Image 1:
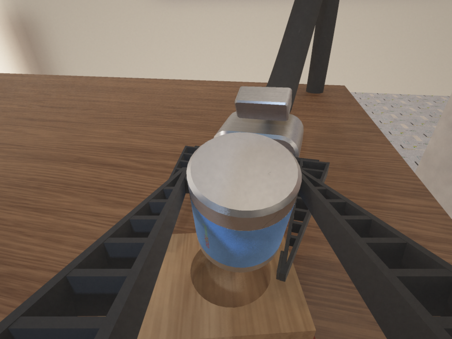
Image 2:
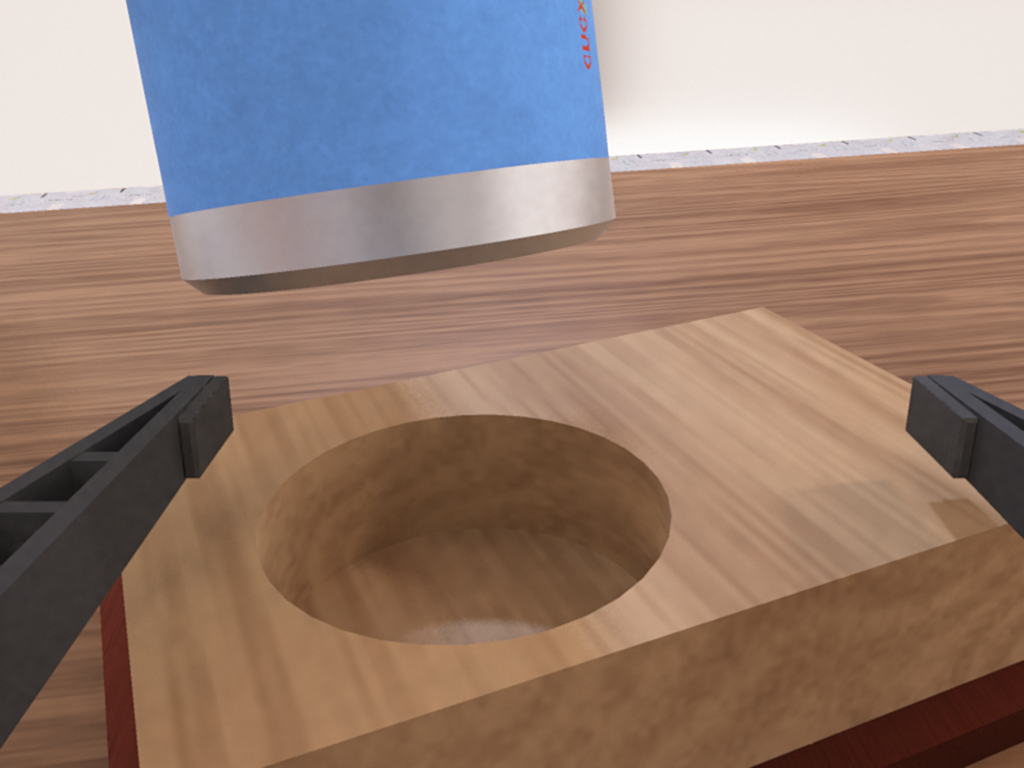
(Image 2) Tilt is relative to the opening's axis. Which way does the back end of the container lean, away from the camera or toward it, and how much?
Away from the camera, 14.8 degrees.

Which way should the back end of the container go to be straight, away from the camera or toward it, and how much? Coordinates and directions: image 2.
Toward the camera, 14.8 degrees.

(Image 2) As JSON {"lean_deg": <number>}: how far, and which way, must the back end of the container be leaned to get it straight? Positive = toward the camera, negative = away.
{"lean_deg": 14.8}

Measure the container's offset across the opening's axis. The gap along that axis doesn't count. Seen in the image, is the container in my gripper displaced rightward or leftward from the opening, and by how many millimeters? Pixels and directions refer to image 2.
Leftward, 5.2 mm

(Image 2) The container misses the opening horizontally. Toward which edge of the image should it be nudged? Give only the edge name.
right

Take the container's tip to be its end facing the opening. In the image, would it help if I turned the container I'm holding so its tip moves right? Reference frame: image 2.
No
